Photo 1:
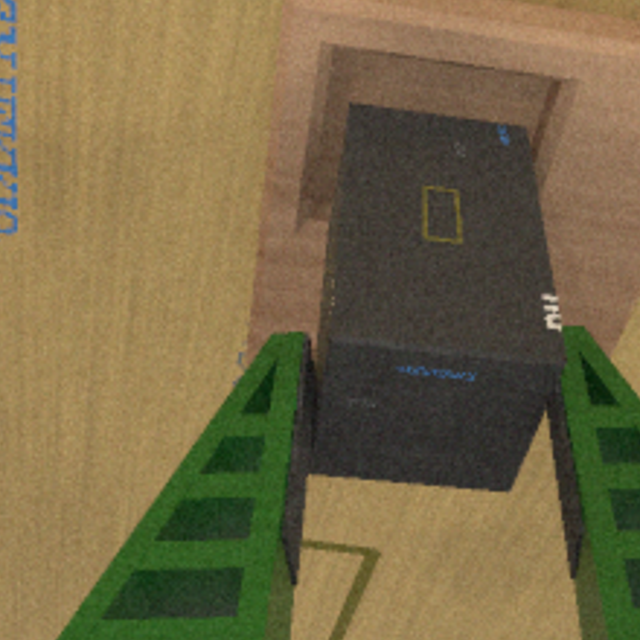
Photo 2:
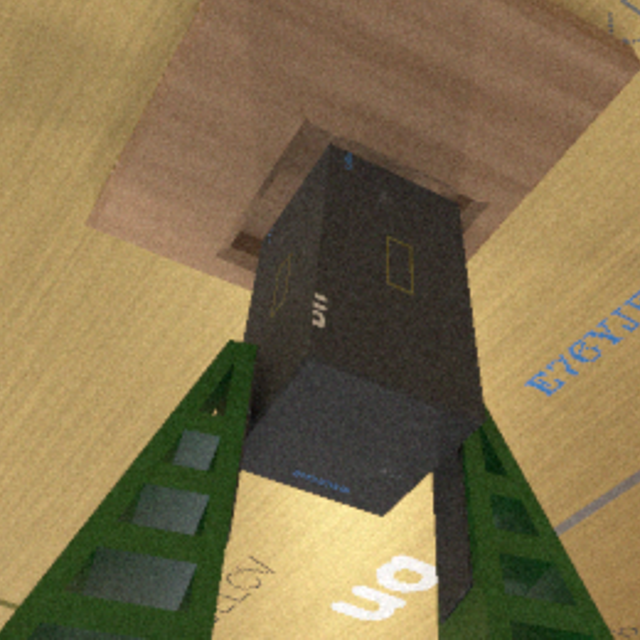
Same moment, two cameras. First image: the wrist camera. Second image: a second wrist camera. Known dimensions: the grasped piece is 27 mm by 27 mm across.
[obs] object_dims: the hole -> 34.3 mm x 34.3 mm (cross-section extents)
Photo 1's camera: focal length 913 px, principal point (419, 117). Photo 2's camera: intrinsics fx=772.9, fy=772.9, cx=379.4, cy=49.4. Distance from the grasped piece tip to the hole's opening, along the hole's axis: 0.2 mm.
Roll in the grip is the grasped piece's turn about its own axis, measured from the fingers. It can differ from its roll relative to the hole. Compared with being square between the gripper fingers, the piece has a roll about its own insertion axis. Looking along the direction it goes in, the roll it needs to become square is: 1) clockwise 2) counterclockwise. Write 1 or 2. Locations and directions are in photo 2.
2
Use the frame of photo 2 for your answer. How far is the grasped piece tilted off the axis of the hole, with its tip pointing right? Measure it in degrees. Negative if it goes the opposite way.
0
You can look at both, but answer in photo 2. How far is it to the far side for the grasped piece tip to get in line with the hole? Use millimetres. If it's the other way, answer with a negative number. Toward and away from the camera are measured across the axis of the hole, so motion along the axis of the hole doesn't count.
2.9
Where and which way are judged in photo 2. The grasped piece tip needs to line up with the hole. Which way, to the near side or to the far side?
far side
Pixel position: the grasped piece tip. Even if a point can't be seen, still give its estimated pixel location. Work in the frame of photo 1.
(422, 179)
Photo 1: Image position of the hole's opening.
(428, 162)
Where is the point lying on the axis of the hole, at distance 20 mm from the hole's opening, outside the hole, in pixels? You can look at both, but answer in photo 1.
(430, 253)
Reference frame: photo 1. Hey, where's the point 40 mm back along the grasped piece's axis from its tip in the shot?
(427, 391)
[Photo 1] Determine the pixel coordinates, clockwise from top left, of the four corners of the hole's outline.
(332, 55), (563, 89), (508, 253), (307, 227)
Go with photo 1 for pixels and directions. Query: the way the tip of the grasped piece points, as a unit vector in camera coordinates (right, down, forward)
[-0.01, -0.60, 0.80]
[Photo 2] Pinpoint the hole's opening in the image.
(348, 230)
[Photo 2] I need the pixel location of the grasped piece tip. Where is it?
(358, 220)
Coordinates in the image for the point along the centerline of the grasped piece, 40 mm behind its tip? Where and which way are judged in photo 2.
(350, 414)
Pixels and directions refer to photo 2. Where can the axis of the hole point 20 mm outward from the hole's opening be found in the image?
(344, 315)
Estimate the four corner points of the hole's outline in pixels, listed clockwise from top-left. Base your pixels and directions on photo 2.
(311, 130), (474, 206), (380, 316), (227, 253)
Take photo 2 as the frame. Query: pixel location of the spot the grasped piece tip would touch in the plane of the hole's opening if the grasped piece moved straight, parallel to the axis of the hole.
(358, 219)
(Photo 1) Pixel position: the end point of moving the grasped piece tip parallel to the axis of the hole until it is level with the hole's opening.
(422, 178)
